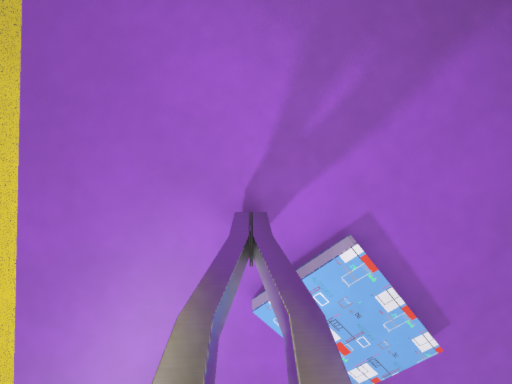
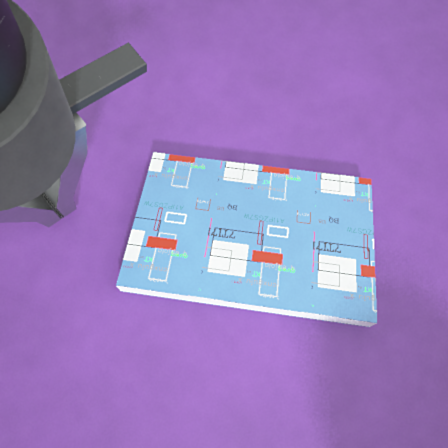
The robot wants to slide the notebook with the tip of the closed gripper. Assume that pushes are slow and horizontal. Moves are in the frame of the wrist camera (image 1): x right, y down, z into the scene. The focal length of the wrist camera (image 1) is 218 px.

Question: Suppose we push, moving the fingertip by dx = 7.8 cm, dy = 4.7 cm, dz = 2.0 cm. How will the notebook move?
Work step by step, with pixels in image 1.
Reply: The push goes from (250, 223) to (363, 286).
In image 1, it goes mostly right.
The center of mass is at (350, 325).
The push's line passes above the center of mass.
Pushing right, above the center of mass, turns it clockwise.
Answer: It slides, and turns clockwise by about 20° (seen from above).

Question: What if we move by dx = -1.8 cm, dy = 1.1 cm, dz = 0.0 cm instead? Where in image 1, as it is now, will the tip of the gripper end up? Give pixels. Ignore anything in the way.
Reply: (221, 240)
